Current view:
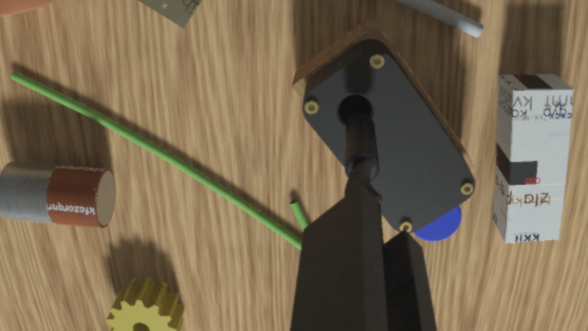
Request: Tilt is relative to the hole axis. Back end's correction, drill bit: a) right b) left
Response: a
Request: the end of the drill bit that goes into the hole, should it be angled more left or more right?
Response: left
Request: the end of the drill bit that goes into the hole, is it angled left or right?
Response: right
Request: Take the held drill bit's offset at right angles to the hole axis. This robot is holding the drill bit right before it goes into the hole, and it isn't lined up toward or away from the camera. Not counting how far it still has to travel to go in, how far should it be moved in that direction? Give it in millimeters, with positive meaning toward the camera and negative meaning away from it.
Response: +3 mm
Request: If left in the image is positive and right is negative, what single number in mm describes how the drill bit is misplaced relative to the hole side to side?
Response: -1 mm
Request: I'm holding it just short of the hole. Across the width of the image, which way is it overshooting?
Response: To the right.
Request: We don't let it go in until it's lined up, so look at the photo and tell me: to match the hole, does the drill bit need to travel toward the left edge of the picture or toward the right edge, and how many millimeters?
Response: Toward the left edge, 1 mm
